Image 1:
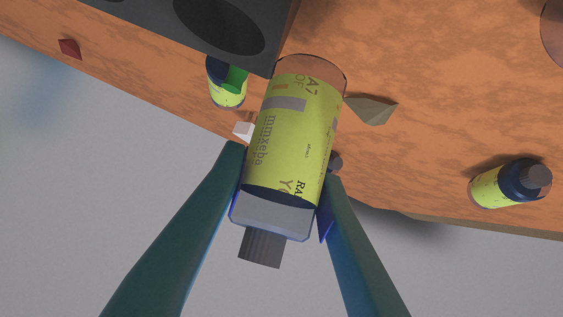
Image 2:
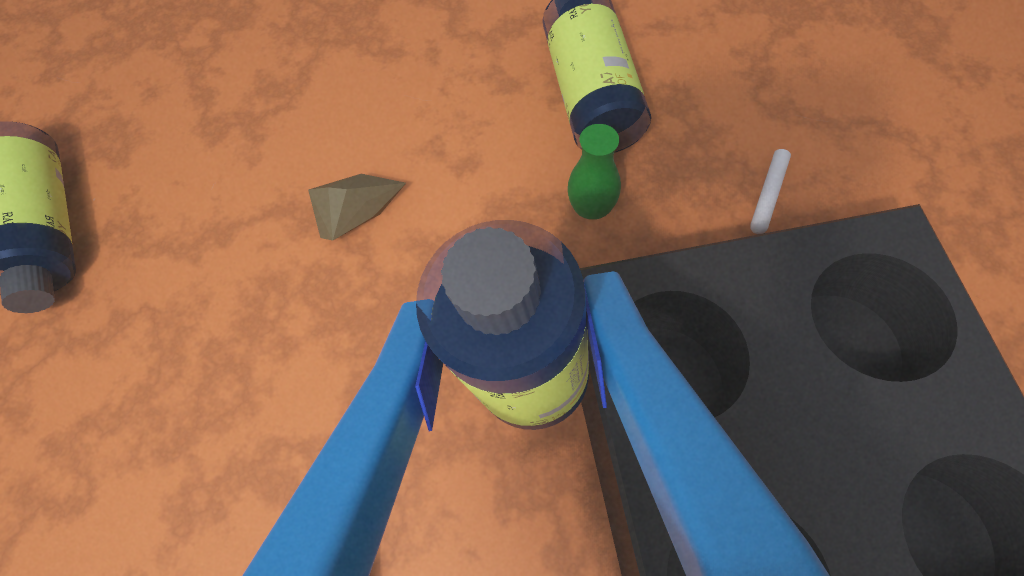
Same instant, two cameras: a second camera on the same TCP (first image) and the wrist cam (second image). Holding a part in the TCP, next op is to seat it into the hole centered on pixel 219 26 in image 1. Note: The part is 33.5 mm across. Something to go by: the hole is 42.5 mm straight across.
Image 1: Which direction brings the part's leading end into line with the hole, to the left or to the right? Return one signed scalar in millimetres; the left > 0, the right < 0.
45

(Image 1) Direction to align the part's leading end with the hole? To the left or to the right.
Left

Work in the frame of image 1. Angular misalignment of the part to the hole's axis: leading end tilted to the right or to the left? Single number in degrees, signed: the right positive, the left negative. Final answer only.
-4

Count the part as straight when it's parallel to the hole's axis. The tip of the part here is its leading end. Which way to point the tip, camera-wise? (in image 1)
Toward the camera.
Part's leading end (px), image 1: (310, 73)
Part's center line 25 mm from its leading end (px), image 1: (296, 123)
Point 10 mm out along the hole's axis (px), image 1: (210, 46)
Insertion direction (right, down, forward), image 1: [0.35, -0.92, 0.20]
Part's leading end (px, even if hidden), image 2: (532, 373)
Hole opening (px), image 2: (677, 354)
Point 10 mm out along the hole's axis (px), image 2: (684, 343)
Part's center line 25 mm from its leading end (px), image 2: (523, 353)
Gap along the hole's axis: 3 mm
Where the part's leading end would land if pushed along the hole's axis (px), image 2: (533, 376)
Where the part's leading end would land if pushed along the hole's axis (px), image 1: (312, 68)

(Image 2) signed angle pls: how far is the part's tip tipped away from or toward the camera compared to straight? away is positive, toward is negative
+6°

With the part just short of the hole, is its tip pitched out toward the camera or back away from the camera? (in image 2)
Back away from the camera
